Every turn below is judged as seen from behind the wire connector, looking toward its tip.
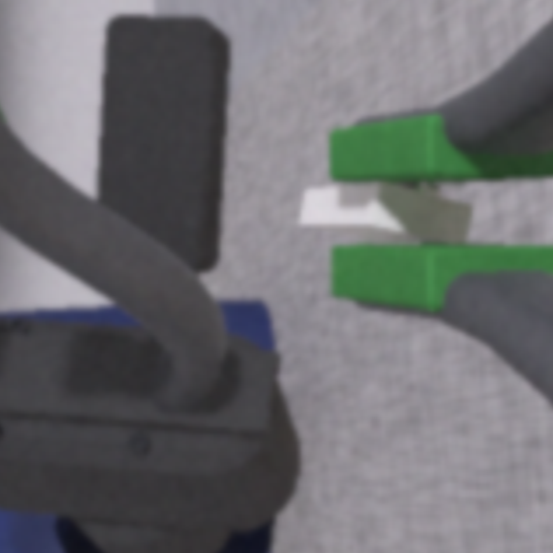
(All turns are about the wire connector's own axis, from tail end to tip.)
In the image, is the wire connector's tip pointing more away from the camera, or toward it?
Away
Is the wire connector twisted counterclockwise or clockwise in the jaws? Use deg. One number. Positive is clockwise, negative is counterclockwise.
13
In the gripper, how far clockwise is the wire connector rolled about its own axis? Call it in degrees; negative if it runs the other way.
13
